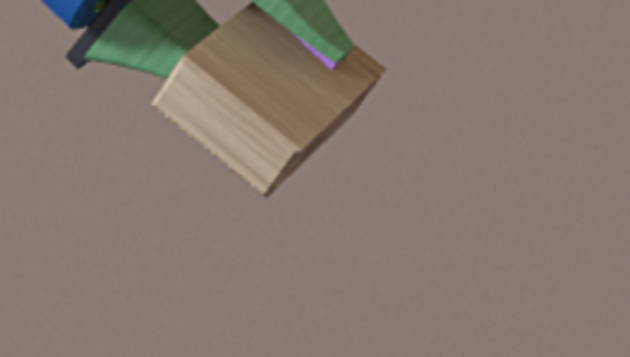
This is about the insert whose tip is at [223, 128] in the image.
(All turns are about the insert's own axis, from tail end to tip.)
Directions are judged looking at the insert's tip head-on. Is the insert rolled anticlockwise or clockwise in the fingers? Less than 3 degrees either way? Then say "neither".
anticlockwise
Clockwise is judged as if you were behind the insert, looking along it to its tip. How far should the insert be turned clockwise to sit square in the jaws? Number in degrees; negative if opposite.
-6
